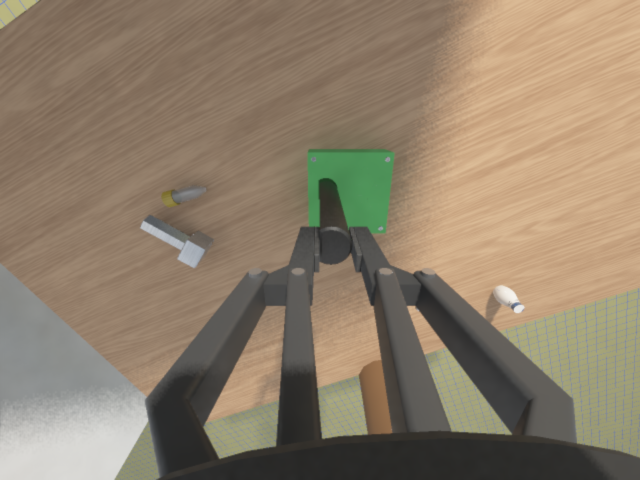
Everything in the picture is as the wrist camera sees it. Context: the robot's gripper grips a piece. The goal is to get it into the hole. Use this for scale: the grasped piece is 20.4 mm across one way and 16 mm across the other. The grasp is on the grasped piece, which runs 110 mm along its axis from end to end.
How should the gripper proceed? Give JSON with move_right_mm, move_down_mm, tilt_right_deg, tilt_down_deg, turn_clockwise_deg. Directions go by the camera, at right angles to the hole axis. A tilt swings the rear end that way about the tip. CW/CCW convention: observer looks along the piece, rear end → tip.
{"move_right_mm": -0.3, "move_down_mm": -0.2, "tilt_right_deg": 0, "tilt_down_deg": 0, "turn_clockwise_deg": 0}
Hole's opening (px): (325, 189)
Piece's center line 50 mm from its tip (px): (327, 210)
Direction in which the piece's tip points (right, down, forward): [0.00, -0.41, 0.91]
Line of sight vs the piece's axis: 14°
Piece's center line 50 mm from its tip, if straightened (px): (327, 210)
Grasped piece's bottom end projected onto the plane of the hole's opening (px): (326, 190)
